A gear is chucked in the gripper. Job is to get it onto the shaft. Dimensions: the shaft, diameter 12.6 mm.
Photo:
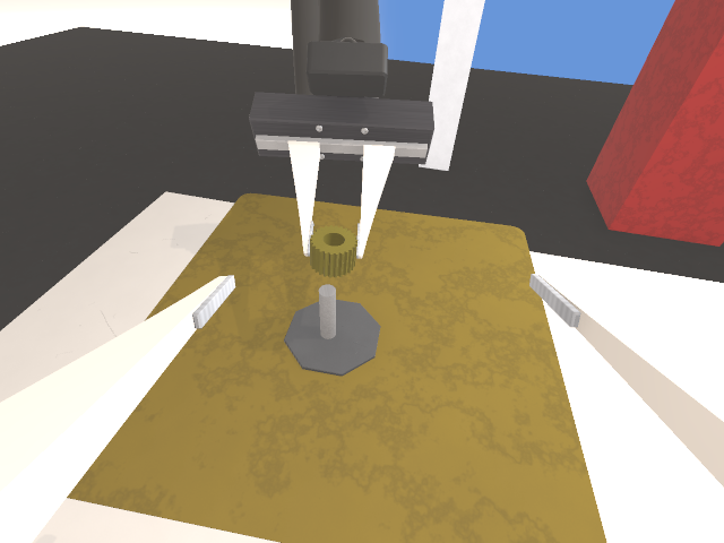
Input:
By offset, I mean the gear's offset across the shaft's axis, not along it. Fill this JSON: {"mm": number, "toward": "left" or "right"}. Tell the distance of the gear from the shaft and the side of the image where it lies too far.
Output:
{"mm": 4, "toward": "right"}
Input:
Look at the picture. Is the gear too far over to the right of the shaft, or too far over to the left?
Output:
right
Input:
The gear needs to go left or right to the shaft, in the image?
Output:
Left
